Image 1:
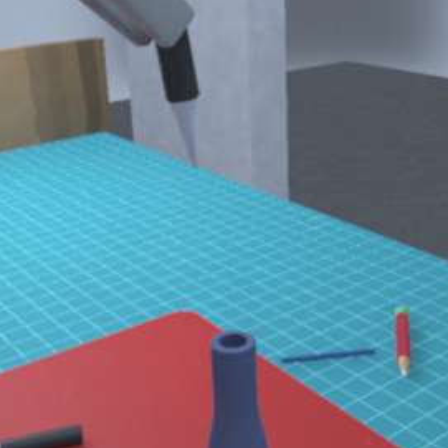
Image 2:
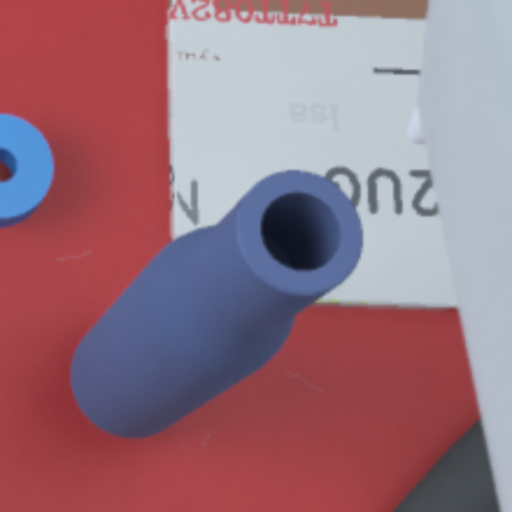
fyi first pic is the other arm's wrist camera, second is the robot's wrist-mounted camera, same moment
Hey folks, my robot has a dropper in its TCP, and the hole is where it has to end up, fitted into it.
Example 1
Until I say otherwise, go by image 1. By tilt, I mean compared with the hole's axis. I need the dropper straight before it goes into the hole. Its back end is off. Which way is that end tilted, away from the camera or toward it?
Away from the camera.
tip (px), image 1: [196, 168]
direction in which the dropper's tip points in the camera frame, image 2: [0.04, 0.24, 0.97]
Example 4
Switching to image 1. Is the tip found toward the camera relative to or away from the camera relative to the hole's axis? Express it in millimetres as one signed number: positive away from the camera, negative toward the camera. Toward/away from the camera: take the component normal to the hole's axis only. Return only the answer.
3.0
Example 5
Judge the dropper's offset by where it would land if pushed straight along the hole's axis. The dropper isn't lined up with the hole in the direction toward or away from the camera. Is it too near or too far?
Too far
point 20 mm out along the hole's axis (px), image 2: [340, 196]
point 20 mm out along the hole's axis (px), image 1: [231, 297]
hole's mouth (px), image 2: [300, 231]
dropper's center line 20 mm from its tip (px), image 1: [187, 117]
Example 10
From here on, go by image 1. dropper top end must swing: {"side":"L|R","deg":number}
{"side":"R","deg":7}
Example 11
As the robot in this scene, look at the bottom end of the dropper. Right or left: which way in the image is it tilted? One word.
right
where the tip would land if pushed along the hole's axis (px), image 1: [205, 339]
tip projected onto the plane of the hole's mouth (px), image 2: [245, 281]
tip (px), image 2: [418, 134]
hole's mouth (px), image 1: [233, 341]
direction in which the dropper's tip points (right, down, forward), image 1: [0.15, 0.95, 0.29]
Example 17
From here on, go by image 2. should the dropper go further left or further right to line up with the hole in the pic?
further right
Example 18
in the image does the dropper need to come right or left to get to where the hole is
right
